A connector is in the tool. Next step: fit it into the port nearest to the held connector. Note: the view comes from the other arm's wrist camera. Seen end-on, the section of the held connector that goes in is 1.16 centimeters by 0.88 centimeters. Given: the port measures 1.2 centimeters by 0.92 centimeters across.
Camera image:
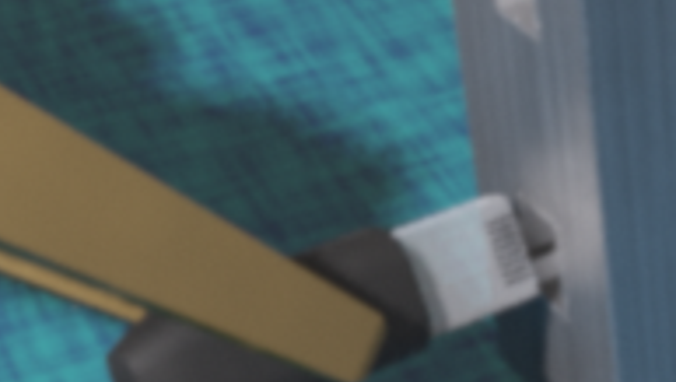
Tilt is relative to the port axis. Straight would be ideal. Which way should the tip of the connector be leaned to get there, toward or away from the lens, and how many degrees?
Toward the lens, 5°
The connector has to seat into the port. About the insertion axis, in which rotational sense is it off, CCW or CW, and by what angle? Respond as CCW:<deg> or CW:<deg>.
CCW:30
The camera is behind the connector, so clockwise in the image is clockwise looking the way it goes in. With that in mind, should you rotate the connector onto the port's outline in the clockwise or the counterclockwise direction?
Rotate it in the clockwise direction.
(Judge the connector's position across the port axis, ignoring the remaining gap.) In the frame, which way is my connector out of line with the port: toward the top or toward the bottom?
top
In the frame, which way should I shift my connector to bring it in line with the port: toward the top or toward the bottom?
bottom
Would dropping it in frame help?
Yes
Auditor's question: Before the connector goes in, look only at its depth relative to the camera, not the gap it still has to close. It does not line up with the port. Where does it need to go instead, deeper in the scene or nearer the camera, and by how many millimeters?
Nearer the camera, 3.1 mm
